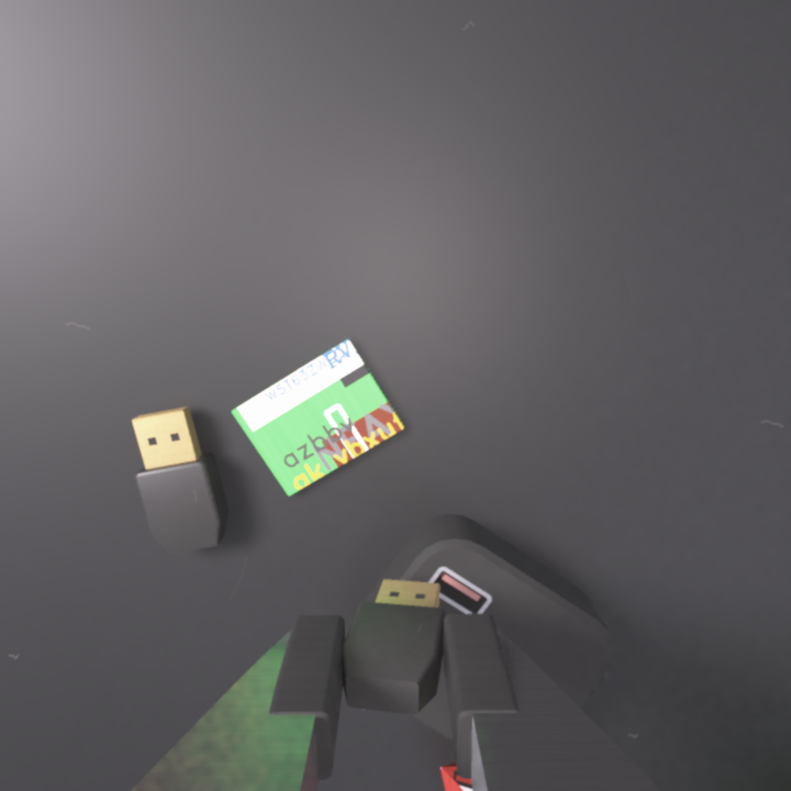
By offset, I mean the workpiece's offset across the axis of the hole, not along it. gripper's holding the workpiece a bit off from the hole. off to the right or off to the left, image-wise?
to the left
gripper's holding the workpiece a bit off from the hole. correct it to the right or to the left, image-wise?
to the right
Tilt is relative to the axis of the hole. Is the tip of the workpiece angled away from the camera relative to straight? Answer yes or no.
no
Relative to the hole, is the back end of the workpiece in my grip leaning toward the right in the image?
No
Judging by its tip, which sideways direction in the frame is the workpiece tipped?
Right
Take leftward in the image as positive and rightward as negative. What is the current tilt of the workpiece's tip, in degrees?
-10°
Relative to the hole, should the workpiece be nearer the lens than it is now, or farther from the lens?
Farther
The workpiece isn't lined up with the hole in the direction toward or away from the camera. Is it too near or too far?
Too near
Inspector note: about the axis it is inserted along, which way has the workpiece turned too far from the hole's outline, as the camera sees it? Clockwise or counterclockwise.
counterclockwise
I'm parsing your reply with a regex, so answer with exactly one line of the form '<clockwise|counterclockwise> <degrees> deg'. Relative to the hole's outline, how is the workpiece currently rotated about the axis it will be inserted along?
counterclockwise 35 deg
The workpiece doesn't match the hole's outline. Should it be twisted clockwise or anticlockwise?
clockwise
